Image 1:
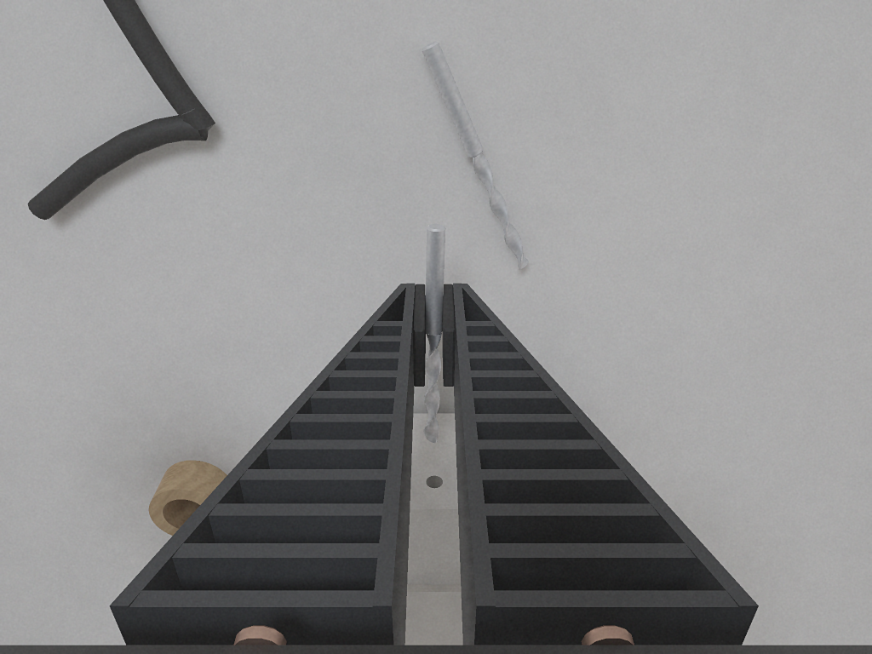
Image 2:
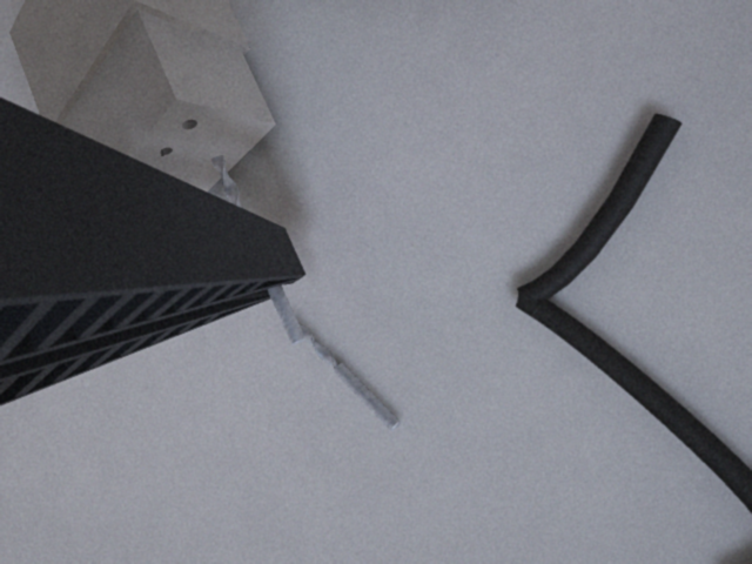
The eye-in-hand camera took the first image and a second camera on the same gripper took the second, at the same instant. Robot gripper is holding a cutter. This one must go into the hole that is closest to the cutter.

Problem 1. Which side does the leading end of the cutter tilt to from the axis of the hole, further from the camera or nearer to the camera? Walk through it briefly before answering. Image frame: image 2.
If it were straight, the cutter would be seen about 60° from end-on
It's seen about 62° from end-on
Its tail end leans 62 - 60 = 2° further from the camera, so its leading end points nearer to the camera
Final answer: Nearer
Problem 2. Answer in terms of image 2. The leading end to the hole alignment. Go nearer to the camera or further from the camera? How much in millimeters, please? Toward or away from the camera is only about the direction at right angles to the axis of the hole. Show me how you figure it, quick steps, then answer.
Image 2: leading end at [217, 157], hole at [189, 124]
Image 1: leading end at [431, 439], hole at [434, 481]
Let g be the gap along the axis, d the offset away from image 2's camera, and s the offset to the right in image 2
s ≈ 3.5 mm
In image 2 it looks 10.9 mm out along the axis: 0.83 g + 0.55 d - 0.01 s = 10.9
In image 1 it looks -0.9 mm across the axis (right is positive): 0.67 d - 0.74 s = -0.9
Solving: g = 11.5 mm, d = 2.5 mm
Final answer: Nearer, 2.5 mm
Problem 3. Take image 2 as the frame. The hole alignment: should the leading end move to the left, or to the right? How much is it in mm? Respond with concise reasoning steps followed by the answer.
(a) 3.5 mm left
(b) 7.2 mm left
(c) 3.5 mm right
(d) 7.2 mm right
Leading end at [217, 157], hole at [189, 124]
Gap along the axis ≈ 11.4 mm
Pushed straight in, it lands at [202, 125]
Its miss has a component of 12.0 px to the right
Scale that way ≈ 3.47 px/mm
Offset = 12.0 / 3.47 = 3.5 mm
Final answer: a
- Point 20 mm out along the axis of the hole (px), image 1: [434, 424]
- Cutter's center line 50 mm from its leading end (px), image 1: [435, 266]
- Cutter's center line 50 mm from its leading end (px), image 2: [285, 311]
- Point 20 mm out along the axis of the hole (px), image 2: [215, 183]
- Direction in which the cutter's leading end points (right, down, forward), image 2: [-0.42, -0.90, 0.14]
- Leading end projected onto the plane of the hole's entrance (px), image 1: [431, 470]
